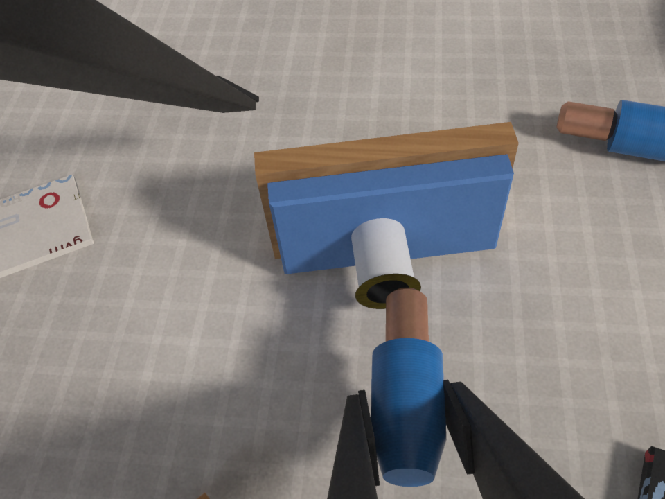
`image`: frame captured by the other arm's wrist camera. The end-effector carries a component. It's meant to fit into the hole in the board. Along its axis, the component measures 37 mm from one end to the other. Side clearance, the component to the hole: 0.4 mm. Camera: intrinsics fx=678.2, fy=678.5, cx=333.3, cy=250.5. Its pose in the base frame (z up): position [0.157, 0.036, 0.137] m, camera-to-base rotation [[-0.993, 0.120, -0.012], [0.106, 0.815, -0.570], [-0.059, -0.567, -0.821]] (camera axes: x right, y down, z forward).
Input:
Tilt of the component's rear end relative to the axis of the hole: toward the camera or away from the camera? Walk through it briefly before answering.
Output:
If it were straight, the component would be seen about 60° from end-on
It's seen about 55° from end-on
Its rear end leans 60 - 55 = 5° toward the camera, so its tip points away from the camera
=> Toward
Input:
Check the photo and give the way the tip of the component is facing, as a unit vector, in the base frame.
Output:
[-0.16, -0.99, -0.06]
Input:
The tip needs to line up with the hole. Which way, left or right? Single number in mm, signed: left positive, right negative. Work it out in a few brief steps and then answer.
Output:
Tip at (406, 295), hole at (388, 291)
Gap along the axis ≈ 3.4 mm
Pushed straight in, it lands at (403, 281)
Its miss has a component of 17.4 px right
Scale that way ≈ 4.8 px/mm
Offset = 17.4 / 4.8 = 3.6 mm
=> 3.6
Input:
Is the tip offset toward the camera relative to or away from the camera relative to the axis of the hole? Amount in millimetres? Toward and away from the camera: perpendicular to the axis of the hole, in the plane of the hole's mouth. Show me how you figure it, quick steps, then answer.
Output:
Tip at (406, 295), hole at (388, 291)
Gap along the axis ≈ 3.4 mm
Pushed straight in, it lands at (403, 281)
Its miss has a component of 7.1 px toward the camera
Scale that way ≈ 2.47 px/mm
Offset = 7.1 / 2.47 = 2.9 mm
=> Toward, 2.9 mm
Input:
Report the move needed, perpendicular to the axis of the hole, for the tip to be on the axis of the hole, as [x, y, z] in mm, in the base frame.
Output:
[3.3, 0.0, -3.3]
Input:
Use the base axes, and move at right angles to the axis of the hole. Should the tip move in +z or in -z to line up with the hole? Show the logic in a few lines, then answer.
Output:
Move right ≈ -3.6 mm, along [-0.99, 0.00, 0.11]
Move away from the camera ≈ 2.9 mm, along [-0.11, 0.00, -0.99]
z: -3.6 × 0.11 + 2.9 × -0.99 = -3.3 mm
=> -z
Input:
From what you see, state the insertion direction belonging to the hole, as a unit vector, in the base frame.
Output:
[0.00, -1.00, 0.00]
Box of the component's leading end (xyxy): [392, 287, 420, 303]
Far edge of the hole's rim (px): (390, 302)
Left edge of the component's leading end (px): (392, 296)
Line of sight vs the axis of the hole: 59°
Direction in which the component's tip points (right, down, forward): [0.06, -0.79, 0.62]
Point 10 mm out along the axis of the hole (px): (395, 333)
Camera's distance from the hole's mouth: 14.4 cm
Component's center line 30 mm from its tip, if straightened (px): (434, 438)
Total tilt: 10°
